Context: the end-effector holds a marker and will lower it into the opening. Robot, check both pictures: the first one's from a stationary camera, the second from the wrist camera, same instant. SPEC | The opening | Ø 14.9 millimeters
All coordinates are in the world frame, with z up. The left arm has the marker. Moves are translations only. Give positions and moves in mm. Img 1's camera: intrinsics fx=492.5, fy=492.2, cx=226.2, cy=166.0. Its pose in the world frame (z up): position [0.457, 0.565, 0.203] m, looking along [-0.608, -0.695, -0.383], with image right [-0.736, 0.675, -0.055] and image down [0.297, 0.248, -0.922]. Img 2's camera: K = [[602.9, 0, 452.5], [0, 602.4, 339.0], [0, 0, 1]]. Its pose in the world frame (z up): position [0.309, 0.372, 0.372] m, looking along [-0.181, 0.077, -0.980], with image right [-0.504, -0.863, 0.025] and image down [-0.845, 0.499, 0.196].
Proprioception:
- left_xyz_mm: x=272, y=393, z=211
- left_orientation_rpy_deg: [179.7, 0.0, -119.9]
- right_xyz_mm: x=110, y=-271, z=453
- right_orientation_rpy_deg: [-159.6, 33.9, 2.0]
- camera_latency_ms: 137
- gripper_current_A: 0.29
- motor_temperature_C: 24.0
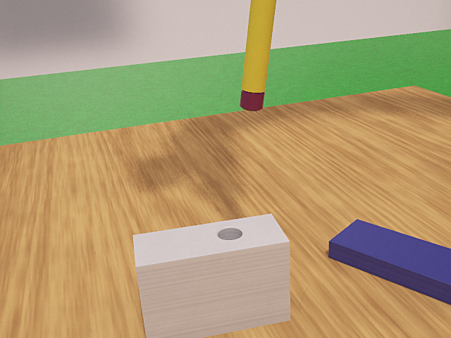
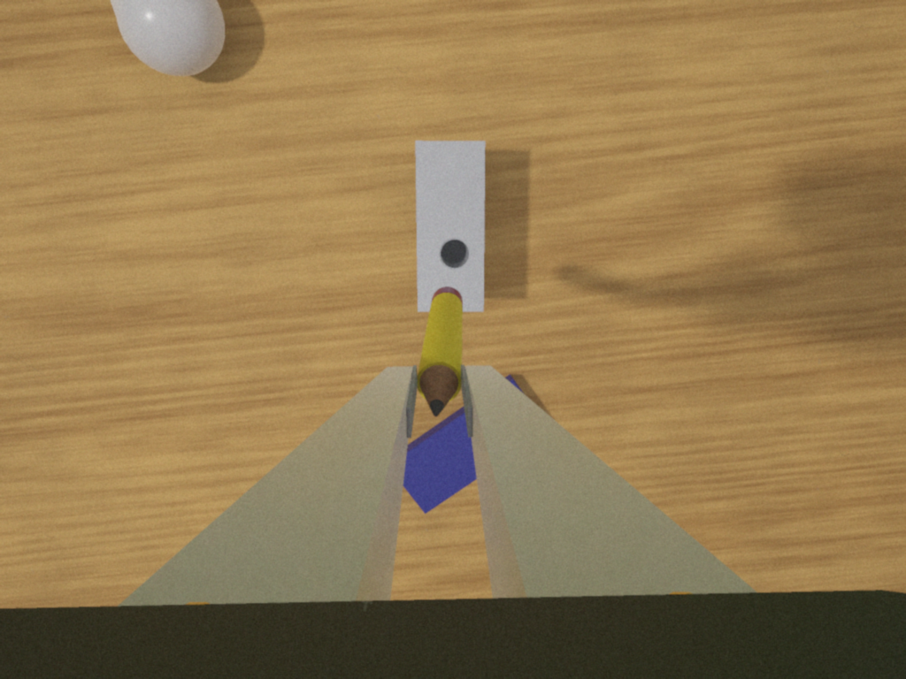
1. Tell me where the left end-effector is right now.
x=272, y=393, z=211
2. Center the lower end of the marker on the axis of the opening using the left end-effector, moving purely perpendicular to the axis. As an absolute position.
x=282, y=381, z=211
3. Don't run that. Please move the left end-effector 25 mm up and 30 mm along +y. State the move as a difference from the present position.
x=0, y=30, z=25
